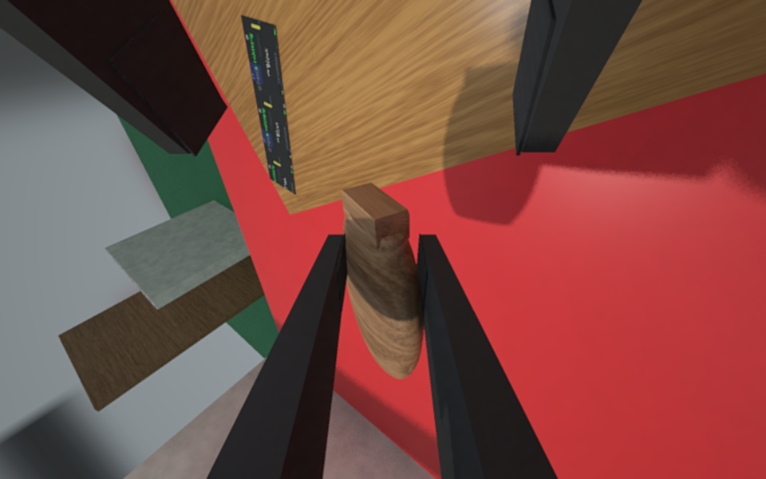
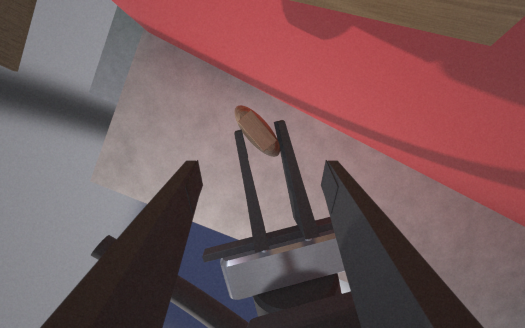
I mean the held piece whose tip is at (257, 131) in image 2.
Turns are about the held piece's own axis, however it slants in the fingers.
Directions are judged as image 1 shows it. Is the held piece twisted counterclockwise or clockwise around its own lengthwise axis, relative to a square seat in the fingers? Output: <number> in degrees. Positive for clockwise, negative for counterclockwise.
-28
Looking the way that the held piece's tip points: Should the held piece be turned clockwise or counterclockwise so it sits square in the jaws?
Counterclockwise
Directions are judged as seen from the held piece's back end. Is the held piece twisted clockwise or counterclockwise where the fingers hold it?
Clockwise
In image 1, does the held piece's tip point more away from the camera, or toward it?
Toward
